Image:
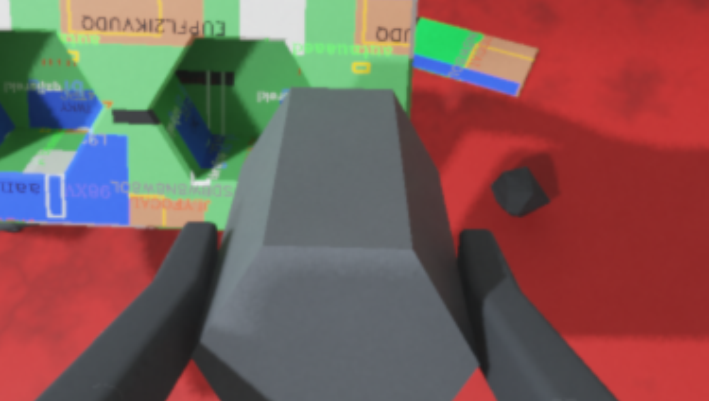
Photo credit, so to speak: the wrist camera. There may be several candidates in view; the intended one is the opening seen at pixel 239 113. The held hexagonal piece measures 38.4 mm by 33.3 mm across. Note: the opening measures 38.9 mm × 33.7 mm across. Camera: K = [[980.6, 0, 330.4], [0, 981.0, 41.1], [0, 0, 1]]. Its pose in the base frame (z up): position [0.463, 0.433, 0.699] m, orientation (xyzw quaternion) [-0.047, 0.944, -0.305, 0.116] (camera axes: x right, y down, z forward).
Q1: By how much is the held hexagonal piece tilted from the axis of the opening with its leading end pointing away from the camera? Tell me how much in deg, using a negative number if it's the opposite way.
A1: 1

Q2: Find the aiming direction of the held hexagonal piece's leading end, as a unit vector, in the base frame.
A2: [0.22, -0.77, -0.60]

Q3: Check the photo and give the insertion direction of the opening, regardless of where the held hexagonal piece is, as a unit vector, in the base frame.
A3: [0.22, -0.78, -0.58]

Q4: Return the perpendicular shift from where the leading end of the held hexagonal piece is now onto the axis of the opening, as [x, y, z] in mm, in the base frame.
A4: [21.8, 2.7, 4.7]

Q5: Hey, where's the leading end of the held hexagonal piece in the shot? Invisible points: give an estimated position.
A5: [340, 168]

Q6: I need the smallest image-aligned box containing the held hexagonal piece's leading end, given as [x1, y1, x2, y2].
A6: [247, 86, 433, 247]

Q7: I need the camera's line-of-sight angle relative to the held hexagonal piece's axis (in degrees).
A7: 24

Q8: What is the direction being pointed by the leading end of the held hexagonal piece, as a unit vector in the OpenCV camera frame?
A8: [0.02, -0.28, 0.96]

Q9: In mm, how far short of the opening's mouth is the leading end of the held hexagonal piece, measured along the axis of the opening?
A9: 26.6 mm

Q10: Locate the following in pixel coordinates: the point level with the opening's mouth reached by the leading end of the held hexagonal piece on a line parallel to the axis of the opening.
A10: [341, 118]
